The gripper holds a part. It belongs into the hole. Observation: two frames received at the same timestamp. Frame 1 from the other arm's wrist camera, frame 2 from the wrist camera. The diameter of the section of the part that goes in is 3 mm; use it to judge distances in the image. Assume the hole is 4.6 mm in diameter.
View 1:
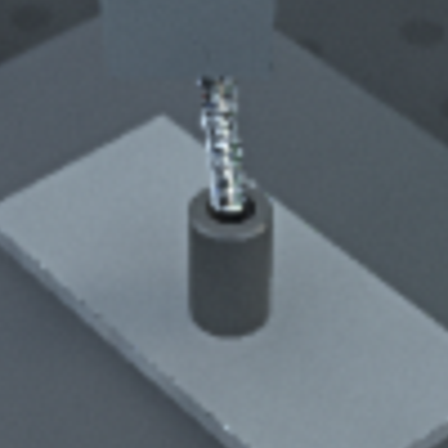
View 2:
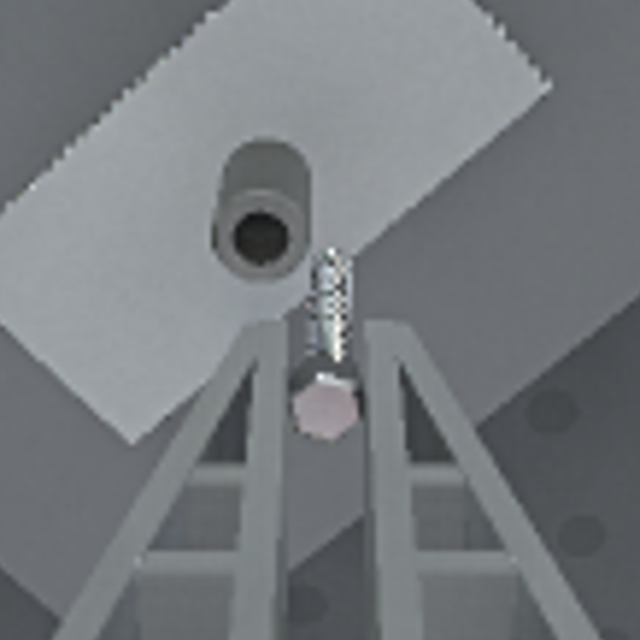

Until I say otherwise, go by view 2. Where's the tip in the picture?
[330, 265]
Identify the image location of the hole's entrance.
[260, 238]
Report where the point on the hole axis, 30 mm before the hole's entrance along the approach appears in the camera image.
[242, 420]
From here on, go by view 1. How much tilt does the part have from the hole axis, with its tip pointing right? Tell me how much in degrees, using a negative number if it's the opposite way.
4.5
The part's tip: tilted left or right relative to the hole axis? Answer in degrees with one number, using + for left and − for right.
-4.5
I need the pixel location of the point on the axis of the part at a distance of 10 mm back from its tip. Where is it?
[220, 110]
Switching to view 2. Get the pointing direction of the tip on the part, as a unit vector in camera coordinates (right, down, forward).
[0.02, -0.49, 0.87]
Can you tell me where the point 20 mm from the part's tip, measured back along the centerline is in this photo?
[325, 408]
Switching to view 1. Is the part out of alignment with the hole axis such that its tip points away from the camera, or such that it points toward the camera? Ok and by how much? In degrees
Toward, 1.2 degrees
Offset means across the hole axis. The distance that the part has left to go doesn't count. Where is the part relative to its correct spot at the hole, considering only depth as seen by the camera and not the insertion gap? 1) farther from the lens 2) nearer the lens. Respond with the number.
2
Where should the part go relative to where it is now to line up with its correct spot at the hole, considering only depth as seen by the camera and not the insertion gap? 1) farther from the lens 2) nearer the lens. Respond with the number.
1
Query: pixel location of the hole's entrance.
[230, 207]
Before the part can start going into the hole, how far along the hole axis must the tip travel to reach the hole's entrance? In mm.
5.6 mm
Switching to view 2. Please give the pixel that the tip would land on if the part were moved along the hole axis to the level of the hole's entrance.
[330, 238]
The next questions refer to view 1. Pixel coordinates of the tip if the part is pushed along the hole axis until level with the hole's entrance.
[229, 249]
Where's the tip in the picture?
[229, 202]
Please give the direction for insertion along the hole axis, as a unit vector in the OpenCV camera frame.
[0.04, 0.65, 0.76]
